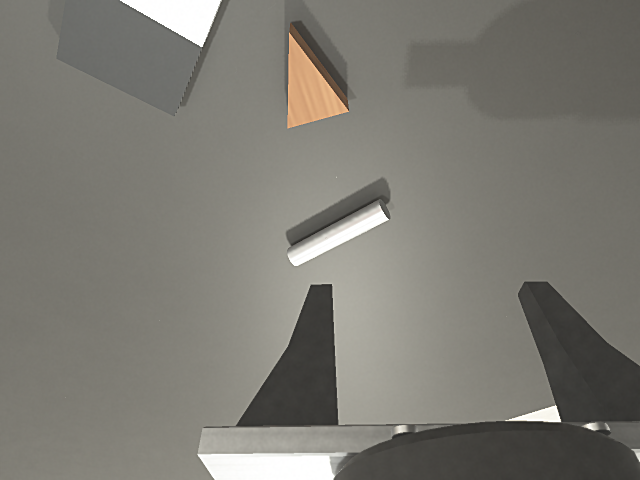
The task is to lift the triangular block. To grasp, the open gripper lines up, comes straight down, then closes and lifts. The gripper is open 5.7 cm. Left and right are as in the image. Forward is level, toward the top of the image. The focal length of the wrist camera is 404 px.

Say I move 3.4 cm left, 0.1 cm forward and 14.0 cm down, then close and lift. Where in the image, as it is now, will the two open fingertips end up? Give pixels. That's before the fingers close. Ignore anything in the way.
[261, 83] and [365, 82]

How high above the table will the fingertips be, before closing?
0.9 cm

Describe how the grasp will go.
It's held firmly, and lifts cleanly.

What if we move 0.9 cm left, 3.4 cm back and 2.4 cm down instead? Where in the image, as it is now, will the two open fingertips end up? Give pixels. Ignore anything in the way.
[305, 295] and [446, 293]

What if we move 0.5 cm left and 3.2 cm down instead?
[315, 218] and [474, 216]

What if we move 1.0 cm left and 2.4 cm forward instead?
[294, 231] and [515, 228]
